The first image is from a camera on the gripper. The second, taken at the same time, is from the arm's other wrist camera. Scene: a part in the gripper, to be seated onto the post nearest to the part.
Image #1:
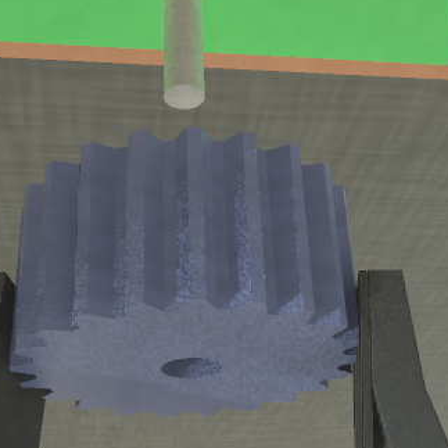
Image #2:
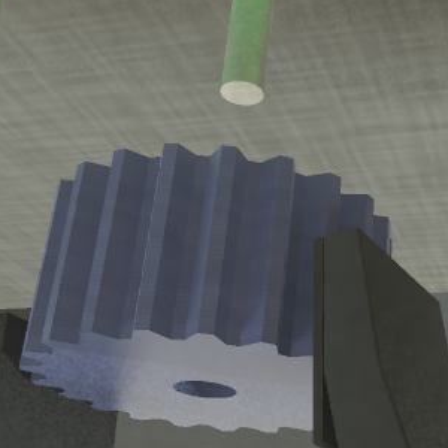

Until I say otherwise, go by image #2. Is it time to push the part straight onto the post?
Yes. It's lined up and straight, so slide it straight on.
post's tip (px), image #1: (184, 97)
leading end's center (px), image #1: (188, 217)
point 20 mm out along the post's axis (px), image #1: (186, 207)
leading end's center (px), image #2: (225, 227)
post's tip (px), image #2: (242, 93)
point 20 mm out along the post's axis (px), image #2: (227, 214)
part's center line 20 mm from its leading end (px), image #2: (207, 367)
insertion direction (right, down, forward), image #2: [0.07, -0.90, 0.43]
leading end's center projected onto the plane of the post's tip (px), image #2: (241, 95)
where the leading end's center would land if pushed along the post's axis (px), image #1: (185, 95)
